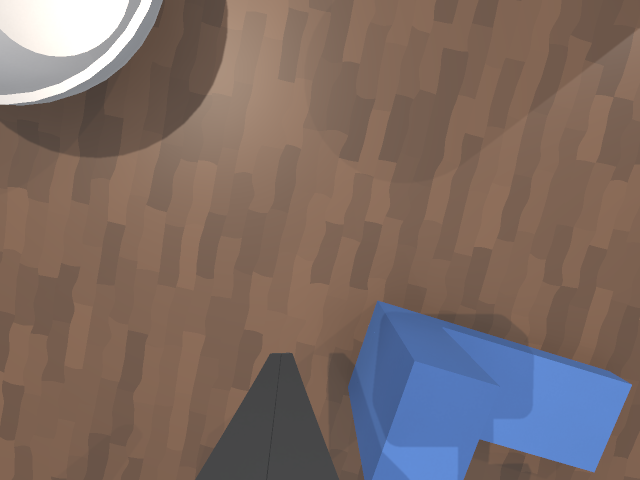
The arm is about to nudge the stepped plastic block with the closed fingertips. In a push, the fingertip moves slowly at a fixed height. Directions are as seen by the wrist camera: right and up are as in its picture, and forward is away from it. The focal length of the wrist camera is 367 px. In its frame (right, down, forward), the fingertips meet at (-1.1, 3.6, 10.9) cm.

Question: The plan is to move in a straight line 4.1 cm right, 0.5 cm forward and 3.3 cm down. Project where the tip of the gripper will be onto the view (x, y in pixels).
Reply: (415, 463)

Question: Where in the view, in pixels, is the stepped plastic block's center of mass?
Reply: (453, 390)

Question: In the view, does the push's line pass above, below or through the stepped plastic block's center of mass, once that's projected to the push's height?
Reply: Below it

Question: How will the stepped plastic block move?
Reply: It slides, and turns counterclockwise by about 15° (seen from above).

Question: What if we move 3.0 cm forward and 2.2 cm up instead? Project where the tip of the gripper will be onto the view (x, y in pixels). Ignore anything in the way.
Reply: (290, 276)

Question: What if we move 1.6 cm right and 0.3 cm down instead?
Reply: (337, 371)

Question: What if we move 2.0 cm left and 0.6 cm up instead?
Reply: (213, 341)

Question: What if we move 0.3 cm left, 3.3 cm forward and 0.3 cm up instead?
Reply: (284, 324)

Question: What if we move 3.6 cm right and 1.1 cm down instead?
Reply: (404, 399)
